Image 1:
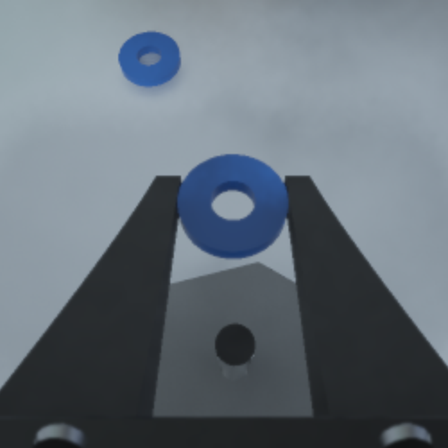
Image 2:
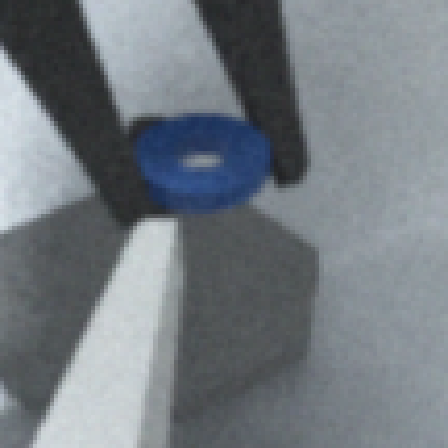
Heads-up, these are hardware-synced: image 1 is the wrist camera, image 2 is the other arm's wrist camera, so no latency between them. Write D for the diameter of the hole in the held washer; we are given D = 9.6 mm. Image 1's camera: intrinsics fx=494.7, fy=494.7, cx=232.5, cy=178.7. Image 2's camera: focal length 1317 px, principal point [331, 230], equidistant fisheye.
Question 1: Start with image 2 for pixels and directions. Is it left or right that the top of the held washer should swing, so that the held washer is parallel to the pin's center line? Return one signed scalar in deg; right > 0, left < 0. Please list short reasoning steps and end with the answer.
Lower end at [202, 171]
10 mm back along its center line: [200, 124]
If it were straight, that would be at [199, 121]
The difference has a component of 1.2 px right
At about 5.84 px/mm, that's 1.2 / 5.84 = 0.2 mm
Its top leans asin(0.2 / 10) = 1° that way, so its lower end points left
Final answer: -1
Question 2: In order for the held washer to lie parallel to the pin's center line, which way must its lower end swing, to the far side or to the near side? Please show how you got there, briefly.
Lower end at [202, 171]
10 mm back along its center line: [200, 124]
If it were straight, that would be at [199, 121]
The difference has a component of 2.8 px to the near side
At about 2.87 px/mm, that's 2.8 / 2.87 = 1.0 mm
Its top leans asin(1.0 / 10) = 6° that way, so its lower end points to the far side
Final answer: Near side
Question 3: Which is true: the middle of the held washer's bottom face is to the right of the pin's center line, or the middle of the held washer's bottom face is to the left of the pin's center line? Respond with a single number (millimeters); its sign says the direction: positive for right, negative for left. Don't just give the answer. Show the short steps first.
Lower end at [202, 171], pin at [148, 125]
Gap along the axis ≈ 4.8 mm
Pushed straight on, it lands at [203, 194]
Its miss has a component of 50.0 px right
Scale that way ≈ 5.38 px/mm
Offset = 50.0 / 5.38 = 9.3 mm
Final answer: 9.3
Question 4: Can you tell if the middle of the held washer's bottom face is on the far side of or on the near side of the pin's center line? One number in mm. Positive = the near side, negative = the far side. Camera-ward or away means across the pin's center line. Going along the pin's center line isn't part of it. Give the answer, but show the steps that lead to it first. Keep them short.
Lower end at [202, 171], pin at [148, 125]
Gap along the axis ≈ 4.8 mm
Pushed straight on, it lands at [203, 194]
Its miss has a component of 73.1 px to the near side
Scale that way ≈ 2.77 px/mm
Offset = 73.1 / 2.77 = 26.4 mm
Final answer: 26.4
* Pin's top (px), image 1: [235, 344]
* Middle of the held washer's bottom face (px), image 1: [232, 209]
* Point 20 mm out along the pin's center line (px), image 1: [235, 328]
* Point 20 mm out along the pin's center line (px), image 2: [141, 31]
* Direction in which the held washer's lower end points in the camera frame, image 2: [-0.04, 0.77, 0.63]
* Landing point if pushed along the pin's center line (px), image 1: [232, 217]
